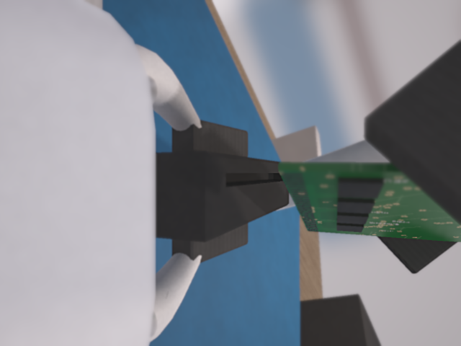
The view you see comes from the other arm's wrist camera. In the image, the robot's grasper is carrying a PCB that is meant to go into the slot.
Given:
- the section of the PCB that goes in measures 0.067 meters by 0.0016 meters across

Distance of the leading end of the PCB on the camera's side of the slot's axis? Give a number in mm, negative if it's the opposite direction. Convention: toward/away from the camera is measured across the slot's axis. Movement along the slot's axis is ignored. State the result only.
+17.1
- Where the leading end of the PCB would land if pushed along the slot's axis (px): [248, 206]
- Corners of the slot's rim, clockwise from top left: [225, 173], [286, 173], [286, 180], [225, 187]
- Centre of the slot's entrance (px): [265, 178]
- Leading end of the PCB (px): [297, 208]
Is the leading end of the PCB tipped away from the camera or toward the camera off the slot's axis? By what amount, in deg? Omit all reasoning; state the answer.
Toward, 4°
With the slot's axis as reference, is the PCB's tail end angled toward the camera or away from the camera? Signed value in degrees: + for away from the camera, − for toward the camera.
+4
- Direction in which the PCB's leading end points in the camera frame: [-0.95, -0.02, 0.31]
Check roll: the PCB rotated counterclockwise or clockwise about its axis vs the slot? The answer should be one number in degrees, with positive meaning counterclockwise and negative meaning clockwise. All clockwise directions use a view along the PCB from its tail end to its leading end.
-19
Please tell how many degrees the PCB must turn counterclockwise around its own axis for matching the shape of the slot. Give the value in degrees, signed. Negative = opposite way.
+19
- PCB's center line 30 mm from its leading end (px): [424, 214]
